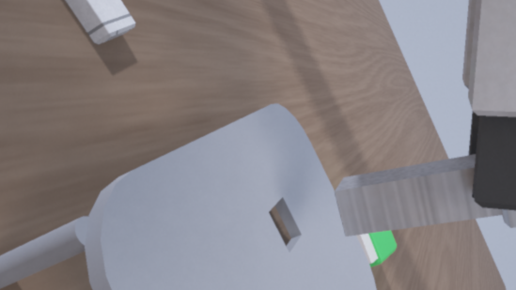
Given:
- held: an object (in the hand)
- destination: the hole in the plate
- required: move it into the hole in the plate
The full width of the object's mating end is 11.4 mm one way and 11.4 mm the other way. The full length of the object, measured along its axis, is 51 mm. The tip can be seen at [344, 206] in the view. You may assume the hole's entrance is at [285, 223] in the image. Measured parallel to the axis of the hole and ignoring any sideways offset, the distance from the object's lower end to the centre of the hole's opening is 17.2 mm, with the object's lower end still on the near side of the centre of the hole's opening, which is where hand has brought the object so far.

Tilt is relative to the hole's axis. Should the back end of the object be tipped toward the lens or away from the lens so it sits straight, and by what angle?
Toward the lens, 3°
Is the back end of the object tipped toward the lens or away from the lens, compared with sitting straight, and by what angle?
Away from the lens, 3°
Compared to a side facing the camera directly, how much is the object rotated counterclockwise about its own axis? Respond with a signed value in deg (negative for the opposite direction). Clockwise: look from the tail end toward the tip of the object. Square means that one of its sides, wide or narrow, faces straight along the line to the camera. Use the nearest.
17
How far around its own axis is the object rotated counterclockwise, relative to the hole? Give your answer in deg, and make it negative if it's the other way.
0
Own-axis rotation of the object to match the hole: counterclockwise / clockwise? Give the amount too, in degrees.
0 deg
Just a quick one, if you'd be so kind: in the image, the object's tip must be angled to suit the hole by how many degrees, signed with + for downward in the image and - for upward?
+12°
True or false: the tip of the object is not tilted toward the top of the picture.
False
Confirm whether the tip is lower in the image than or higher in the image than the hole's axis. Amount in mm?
lower, 1 mm
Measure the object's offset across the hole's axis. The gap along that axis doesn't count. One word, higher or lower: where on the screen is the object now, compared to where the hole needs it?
lower
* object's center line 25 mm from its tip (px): [448, 189]
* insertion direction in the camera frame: [-0.86, 0.38, 0.35]
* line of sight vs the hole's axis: 65 deg
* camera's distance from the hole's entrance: 13.2 cm
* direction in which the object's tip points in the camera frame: [-0.93, 0.18, 0.31]
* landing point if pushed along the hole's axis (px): [284, 229]
